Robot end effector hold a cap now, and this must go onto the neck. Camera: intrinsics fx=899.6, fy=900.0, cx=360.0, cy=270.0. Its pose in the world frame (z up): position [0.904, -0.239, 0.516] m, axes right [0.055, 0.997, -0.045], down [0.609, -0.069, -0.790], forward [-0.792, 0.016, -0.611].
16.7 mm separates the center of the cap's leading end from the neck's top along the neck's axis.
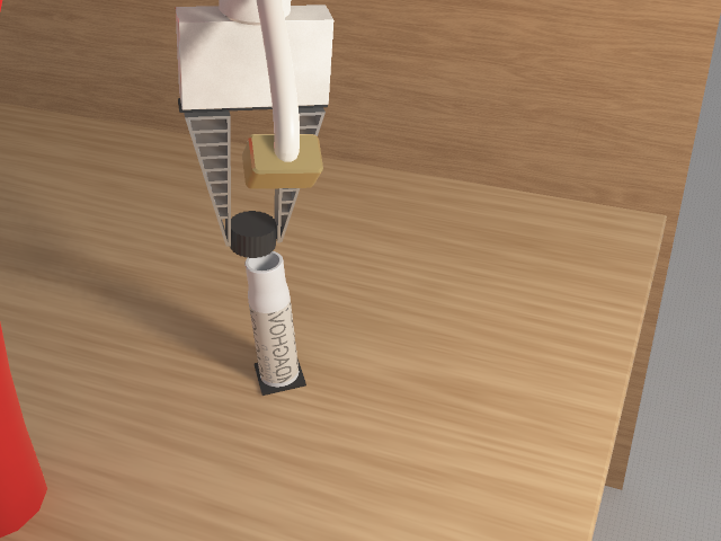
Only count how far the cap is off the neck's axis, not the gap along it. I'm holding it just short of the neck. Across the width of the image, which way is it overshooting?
To the left.
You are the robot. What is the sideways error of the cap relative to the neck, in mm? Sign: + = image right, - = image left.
-6 mm
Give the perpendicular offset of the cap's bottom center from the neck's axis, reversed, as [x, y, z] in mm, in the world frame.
[-1.2, 6.4, 0.0]
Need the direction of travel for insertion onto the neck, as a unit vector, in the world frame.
[0.00, 0.00, -1.00]
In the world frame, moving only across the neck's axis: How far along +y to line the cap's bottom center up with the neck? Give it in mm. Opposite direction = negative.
6
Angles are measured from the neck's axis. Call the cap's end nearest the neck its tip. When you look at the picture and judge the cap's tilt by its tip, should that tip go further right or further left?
The tip should go further right.
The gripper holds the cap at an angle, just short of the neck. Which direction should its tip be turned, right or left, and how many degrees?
Right, 7 degrees
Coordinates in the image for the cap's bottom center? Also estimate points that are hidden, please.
(252, 244)
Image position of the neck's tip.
(263, 261)
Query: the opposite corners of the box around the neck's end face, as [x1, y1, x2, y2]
[245, 250, 282, 272]
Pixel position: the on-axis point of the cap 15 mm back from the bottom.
(252, 227)
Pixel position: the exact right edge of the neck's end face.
(282, 258)
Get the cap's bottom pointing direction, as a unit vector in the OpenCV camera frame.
[-0.08, 0.80, 0.60]
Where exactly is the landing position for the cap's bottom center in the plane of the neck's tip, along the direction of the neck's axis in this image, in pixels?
(255, 262)
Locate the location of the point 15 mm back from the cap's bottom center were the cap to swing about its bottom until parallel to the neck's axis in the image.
(250, 227)
